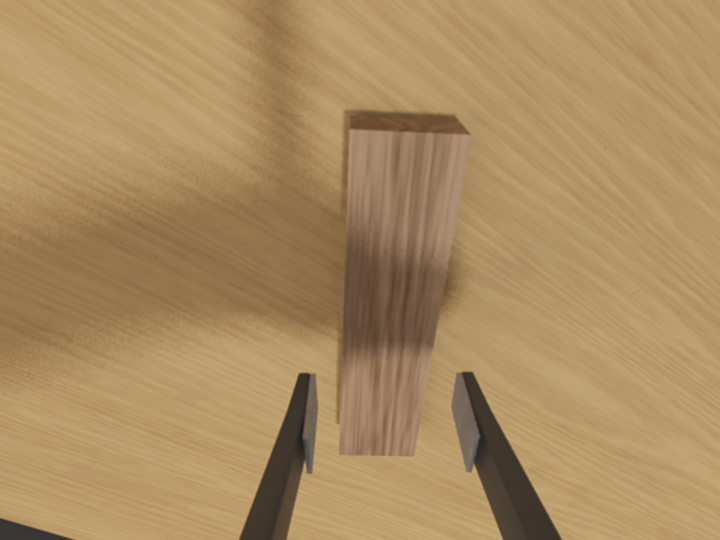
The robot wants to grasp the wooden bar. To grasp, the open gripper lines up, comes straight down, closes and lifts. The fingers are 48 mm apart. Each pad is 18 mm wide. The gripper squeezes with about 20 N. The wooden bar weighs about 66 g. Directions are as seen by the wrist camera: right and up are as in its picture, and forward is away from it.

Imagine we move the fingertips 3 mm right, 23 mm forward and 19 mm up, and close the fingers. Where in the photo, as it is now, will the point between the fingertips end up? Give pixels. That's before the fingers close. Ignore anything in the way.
(388, 327)

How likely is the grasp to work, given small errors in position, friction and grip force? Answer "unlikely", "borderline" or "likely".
borderline

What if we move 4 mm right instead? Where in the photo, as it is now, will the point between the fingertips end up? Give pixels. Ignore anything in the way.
(396, 390)

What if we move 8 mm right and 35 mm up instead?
(406, 290)

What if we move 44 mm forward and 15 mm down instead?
(379, 395)

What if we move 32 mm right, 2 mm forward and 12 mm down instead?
(475, 423)
